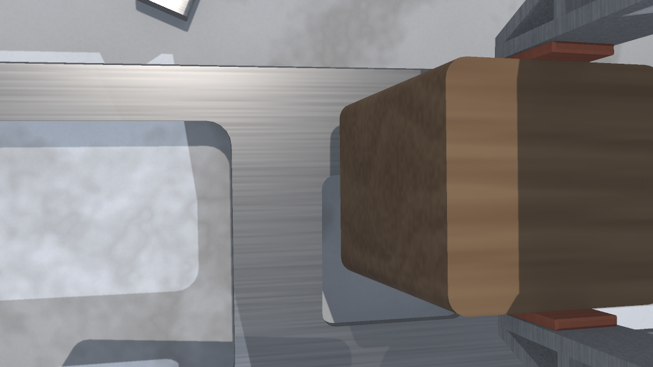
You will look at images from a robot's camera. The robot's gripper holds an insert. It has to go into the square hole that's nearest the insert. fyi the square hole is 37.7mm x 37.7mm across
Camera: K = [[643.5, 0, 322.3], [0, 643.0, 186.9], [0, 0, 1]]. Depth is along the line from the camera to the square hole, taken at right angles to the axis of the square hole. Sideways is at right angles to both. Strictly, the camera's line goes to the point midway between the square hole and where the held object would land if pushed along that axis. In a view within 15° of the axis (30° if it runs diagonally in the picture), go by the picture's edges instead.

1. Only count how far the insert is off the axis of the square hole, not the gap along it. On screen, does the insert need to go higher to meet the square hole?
No
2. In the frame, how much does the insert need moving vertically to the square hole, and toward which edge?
15.8 mm, toward the bottom edge
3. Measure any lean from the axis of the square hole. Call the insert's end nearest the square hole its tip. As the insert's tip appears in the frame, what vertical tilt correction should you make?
Tip tilted up
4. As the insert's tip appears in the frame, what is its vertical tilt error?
Tip tilted down
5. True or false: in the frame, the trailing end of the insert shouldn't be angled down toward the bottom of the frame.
False
